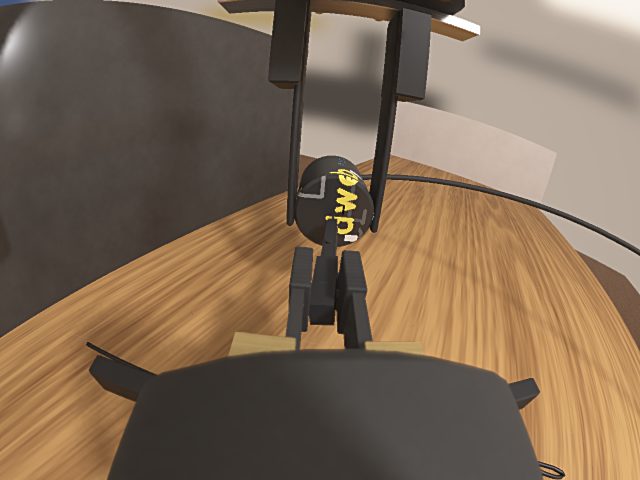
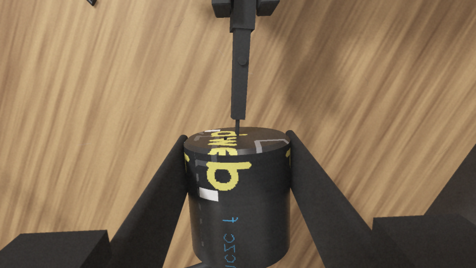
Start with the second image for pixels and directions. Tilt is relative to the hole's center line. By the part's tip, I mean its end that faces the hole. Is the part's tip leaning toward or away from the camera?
It's leaning toward the camera.

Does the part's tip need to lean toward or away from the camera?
It needs to lean away from the camera.

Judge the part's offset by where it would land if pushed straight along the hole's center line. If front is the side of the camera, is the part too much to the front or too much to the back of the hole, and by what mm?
Too much to the back, 5 mm.

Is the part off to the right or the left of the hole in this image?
The right

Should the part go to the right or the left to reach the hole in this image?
The left

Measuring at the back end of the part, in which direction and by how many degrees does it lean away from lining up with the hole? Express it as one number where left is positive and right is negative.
-5.1°
